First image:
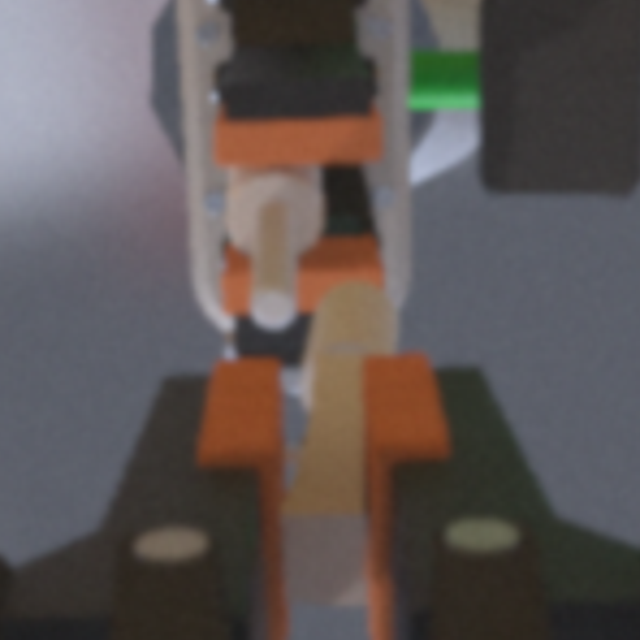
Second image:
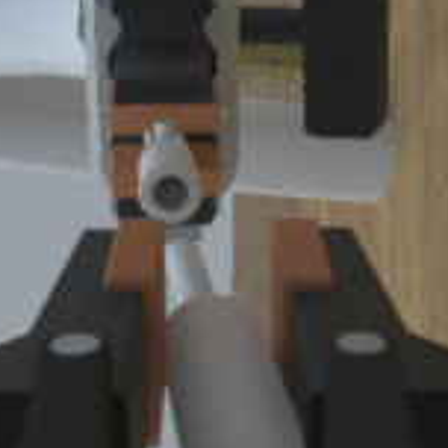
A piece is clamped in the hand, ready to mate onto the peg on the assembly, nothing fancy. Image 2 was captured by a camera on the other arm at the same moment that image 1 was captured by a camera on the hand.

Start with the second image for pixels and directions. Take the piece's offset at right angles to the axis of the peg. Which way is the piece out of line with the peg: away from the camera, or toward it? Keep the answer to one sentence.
It is out of line toward the camera.

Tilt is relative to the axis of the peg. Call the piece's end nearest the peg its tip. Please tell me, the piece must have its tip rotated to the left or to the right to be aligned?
To the right.

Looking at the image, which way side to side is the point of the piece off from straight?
Left

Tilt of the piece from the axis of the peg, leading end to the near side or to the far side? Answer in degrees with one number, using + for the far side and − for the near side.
-6

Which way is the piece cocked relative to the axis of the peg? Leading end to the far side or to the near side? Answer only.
near side

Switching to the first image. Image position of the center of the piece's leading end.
(356, 320)

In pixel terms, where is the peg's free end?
(273, 307)

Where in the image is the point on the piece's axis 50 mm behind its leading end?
(333, 486)

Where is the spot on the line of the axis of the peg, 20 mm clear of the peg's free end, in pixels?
(273, 373)

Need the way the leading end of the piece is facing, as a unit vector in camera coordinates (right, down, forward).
[0.07, -0.39, 0.92]

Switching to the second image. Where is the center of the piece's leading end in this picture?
(170, 193)

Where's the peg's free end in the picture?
(182, 252)

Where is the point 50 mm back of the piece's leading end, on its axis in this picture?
(164, 143)

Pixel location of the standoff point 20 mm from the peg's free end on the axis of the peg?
(171, 215)

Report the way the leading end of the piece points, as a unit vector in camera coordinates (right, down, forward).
[0.07, 0.27, -0.96]

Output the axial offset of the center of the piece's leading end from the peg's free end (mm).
0.6 mm

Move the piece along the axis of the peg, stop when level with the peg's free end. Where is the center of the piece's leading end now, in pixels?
(170, 194)

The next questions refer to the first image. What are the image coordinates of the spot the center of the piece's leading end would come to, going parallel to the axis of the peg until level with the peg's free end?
(356, 318)

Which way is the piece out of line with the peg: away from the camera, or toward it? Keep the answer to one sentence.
It is out of line away from the camera.

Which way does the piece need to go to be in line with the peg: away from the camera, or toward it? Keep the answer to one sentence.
It needs to go toward the camera.
